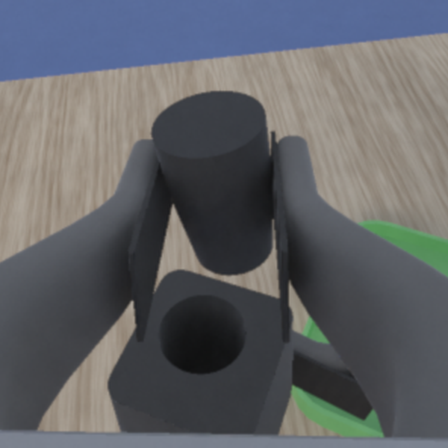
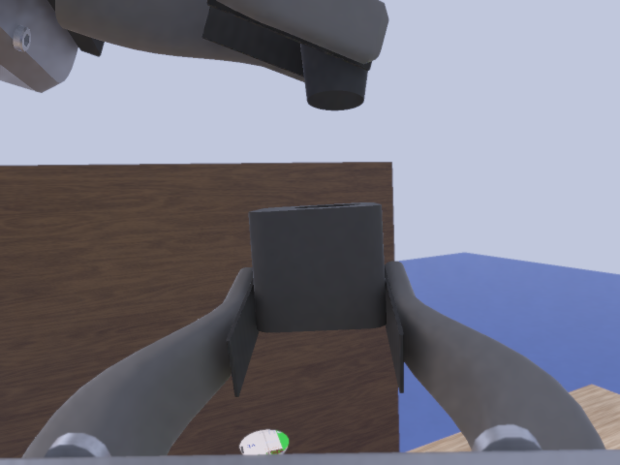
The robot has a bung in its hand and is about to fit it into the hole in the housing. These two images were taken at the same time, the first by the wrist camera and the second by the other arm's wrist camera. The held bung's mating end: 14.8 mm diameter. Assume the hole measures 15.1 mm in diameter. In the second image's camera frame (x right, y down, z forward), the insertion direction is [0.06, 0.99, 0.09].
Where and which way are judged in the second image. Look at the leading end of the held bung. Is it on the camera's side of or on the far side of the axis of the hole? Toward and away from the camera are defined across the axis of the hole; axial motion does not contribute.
Camera's side

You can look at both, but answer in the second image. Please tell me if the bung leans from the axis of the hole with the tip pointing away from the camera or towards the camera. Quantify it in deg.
Towards, 8°

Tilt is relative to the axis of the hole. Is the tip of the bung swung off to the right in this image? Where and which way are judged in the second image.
No.

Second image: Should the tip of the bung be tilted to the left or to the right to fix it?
The tip should be tilted to the right.

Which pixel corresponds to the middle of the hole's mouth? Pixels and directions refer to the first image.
(202, 332)

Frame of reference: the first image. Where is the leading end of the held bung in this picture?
(234, 245)

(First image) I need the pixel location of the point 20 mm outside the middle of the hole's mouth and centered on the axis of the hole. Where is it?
(192, 257)

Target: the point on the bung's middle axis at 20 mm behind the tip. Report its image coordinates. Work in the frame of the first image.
(211, 139)

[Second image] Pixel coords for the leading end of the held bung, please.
(335, 101)

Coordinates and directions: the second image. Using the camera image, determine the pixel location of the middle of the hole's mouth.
(327, 205)

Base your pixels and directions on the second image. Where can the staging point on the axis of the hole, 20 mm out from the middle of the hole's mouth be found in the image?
(322, 115)

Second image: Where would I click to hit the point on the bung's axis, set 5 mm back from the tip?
(335, 77)

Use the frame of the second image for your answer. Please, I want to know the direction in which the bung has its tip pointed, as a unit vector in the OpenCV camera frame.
[-0.01, 1.00, -0.05]

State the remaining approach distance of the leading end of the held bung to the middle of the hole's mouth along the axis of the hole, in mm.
21.8 mm

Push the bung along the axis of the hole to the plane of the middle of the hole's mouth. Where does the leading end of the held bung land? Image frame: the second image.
(340, 206)

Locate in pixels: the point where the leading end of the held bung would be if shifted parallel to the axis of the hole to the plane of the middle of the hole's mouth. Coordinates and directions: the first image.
(239, 328)
